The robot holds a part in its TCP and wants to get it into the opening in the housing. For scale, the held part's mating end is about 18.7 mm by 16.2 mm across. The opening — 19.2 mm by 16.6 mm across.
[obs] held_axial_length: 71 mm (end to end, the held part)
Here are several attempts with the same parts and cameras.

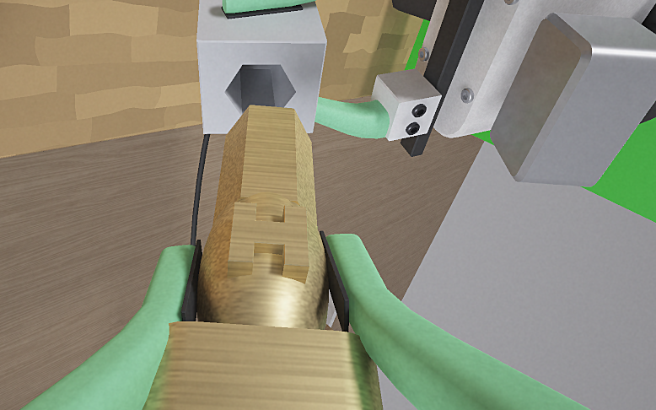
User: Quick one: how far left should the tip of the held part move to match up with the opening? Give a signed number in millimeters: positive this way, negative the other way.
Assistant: 0.9
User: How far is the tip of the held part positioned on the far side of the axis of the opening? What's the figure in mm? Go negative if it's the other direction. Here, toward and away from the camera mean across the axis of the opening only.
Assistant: -6.1
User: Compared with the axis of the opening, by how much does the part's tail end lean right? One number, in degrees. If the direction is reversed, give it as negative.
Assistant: -5
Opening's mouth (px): [260, 92]
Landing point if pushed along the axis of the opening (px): [262, 71]
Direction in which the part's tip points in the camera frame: [0.03, -0.70, 0.71]

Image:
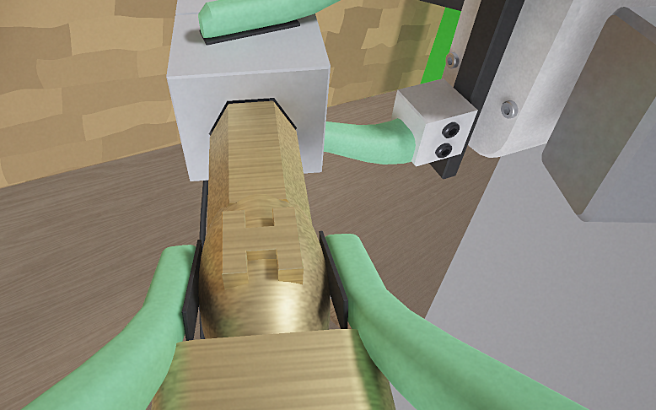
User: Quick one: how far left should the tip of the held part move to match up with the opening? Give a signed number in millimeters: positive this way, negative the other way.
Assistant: 0.0
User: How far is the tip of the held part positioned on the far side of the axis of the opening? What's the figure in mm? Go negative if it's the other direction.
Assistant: 0.0
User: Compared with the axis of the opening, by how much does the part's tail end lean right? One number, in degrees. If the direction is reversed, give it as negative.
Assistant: 0
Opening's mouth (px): [252, 130]
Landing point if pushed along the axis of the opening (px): [252, 130]
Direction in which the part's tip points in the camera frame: [-0.06, -0.74, 0.67]

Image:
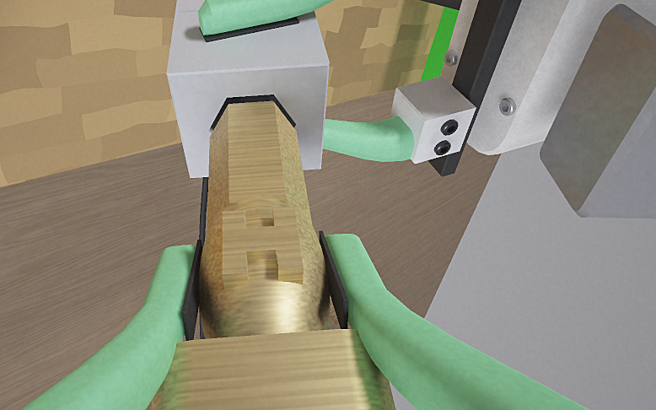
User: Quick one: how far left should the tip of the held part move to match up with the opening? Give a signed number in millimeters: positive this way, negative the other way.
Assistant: 0.0
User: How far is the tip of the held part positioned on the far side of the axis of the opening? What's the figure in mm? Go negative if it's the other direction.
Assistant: 0.1
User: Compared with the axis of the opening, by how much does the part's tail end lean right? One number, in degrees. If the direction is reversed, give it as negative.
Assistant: 0
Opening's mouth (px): [252, 127]
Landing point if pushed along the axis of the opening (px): [252, 128]
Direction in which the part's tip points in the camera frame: [-0.06, -0.74, 0.67]

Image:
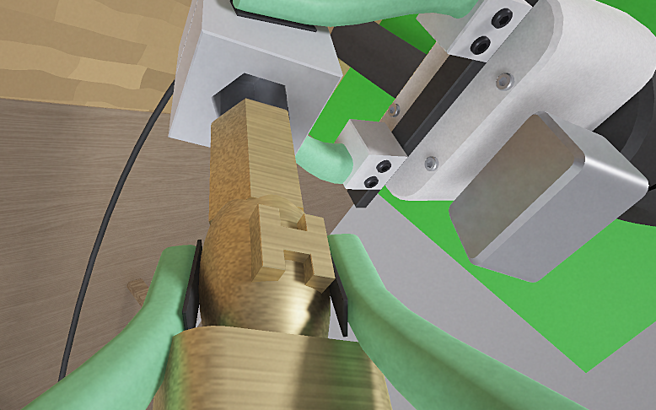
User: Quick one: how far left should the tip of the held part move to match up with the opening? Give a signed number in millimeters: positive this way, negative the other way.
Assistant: -0.1
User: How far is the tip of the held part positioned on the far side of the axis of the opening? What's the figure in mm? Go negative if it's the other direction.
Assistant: 0.0
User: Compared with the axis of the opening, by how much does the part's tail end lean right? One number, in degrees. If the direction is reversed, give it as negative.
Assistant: 0
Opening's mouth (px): [251, 108]
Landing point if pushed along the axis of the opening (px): [251, 108]
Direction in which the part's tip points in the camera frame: [-0.06, -0.74, 0.67]

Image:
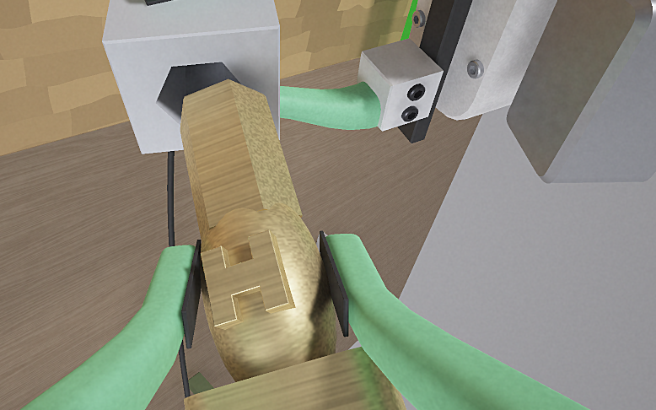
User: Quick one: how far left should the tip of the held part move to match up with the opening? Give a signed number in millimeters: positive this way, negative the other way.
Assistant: 3.6
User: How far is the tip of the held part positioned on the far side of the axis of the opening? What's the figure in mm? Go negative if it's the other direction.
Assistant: 0.2
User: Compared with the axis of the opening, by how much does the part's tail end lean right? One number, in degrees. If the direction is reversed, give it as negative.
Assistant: 8
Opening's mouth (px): [202, 98]
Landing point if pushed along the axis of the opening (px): [220, 98]
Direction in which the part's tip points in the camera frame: [-0.24, -0.87, 0.43]

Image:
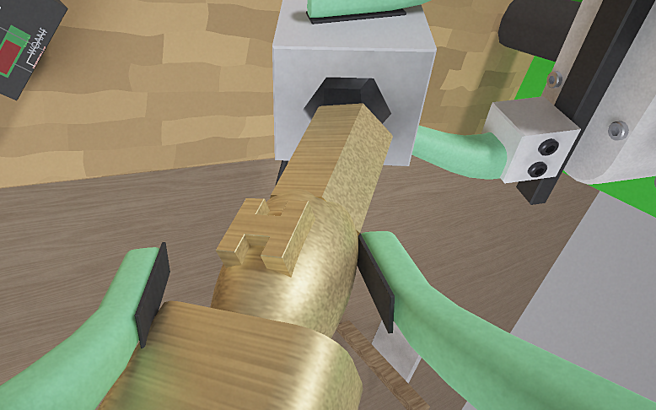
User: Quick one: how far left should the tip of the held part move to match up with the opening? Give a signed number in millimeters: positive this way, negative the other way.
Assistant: 0.5
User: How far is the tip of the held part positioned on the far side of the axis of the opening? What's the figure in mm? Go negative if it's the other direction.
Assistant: 2.7
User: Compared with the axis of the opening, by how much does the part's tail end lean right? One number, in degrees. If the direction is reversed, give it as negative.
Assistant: -16
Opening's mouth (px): [346, 112]
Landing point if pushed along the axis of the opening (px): [349, 122]
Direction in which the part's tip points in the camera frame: [0.38, -0.69, 0.62]

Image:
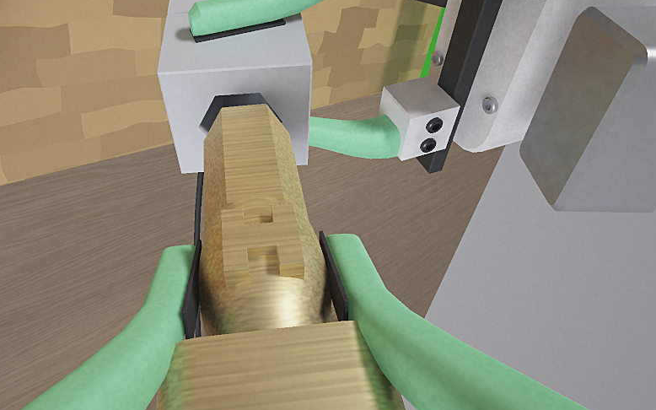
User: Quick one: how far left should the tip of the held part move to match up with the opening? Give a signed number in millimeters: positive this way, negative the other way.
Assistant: 1.2
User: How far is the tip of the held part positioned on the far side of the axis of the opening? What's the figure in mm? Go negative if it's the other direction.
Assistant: -1.3
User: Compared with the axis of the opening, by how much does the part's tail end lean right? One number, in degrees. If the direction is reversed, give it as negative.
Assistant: 2
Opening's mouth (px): [240, 124]
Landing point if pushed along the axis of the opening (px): [245, 120]
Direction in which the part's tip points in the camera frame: [-0.10, -0.71, 0.69]

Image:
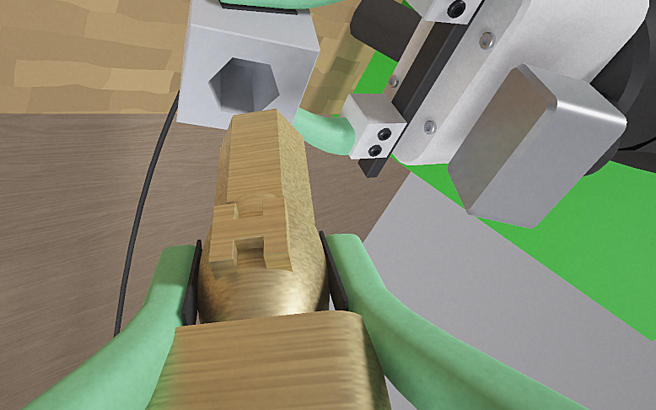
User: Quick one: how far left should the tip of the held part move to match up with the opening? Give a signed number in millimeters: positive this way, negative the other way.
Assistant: 3.1
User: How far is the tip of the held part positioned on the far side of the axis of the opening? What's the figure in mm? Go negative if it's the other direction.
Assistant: -2.2
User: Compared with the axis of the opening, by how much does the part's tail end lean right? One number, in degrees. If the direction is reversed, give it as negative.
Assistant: -3
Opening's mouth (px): [244, 88]
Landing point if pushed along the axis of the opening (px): [255, 80]
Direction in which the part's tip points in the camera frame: [-0.01, -0.67, 0.74]
